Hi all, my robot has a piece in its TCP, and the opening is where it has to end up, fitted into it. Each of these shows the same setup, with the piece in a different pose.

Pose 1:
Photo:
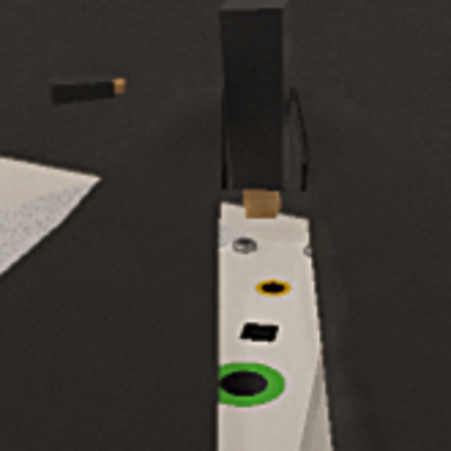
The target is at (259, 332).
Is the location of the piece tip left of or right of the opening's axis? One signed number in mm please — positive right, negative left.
0.4
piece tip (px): (262, 213)
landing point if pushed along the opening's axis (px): (262, 341)

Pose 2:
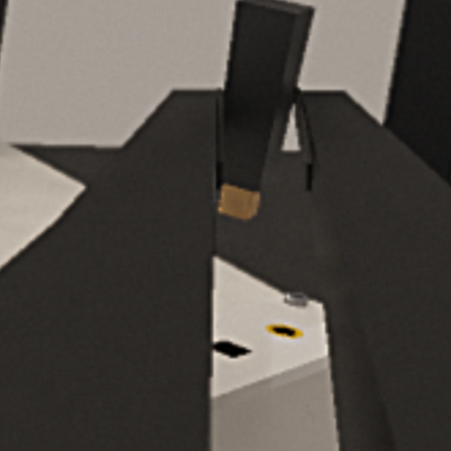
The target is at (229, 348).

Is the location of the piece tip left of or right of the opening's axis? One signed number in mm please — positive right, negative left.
-2.2
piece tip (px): (237, 212)
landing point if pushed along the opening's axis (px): (215, 341)

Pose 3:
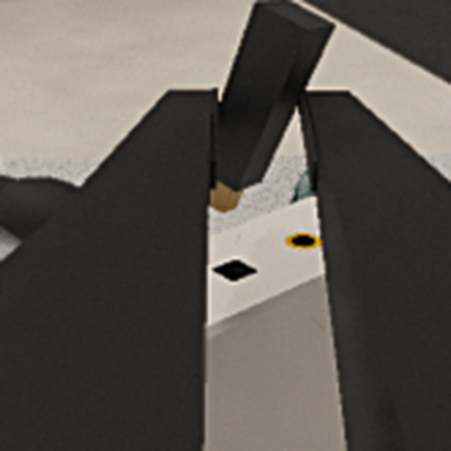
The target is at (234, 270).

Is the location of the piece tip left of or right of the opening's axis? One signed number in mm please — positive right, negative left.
-2.7
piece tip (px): (217, 203)
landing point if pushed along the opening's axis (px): (217, 283)

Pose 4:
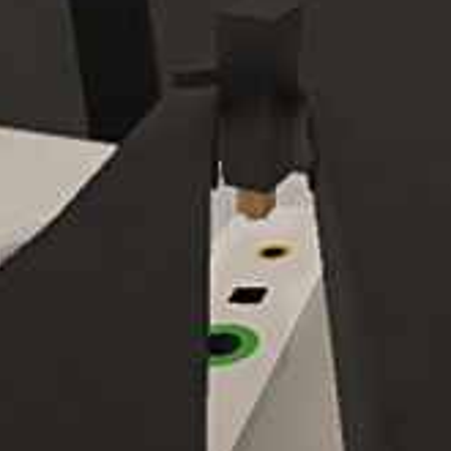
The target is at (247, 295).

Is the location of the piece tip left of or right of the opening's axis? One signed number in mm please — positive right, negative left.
2.9
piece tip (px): (256, 210)
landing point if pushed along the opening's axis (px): (268, 309)
